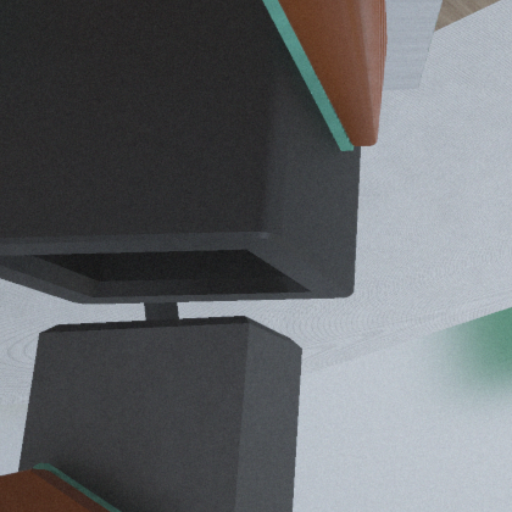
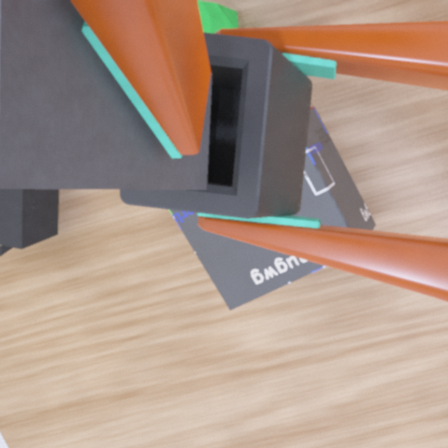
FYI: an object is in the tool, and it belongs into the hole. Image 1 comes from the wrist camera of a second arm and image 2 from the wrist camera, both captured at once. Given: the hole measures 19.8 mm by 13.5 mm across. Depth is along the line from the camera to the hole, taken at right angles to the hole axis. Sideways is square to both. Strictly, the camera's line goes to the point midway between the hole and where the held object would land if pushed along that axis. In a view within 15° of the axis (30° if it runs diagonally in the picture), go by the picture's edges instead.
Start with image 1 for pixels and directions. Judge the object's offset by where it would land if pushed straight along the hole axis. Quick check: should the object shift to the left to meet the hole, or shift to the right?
It should shift to the left.
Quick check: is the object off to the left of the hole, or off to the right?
It's off to the right.
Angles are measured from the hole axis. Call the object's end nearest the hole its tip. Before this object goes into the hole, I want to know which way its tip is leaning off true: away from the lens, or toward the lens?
Away from the lens
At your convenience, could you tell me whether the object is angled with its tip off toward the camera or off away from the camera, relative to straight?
Away
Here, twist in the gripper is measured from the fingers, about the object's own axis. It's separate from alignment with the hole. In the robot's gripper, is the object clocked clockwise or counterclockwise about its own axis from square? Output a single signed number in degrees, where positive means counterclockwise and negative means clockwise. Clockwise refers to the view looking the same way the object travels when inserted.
-6
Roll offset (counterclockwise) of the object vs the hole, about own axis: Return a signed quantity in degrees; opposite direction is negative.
2
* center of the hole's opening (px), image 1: (161, 276)
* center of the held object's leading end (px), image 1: (181, 331)
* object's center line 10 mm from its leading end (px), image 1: (170, 442)
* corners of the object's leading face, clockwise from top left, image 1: (58, 324), (244, 315), (290, 338), (126, 345)
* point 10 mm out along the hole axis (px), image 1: (149, 384)
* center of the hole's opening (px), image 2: (194, 122)
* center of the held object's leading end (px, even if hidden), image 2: (173, 129)
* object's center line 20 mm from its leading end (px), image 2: (109, 113)
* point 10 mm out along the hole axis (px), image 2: (167, 114)
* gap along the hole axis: 5.1 mm
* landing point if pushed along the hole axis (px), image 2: (186, 132)
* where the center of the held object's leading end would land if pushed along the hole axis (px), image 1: (186, 278)
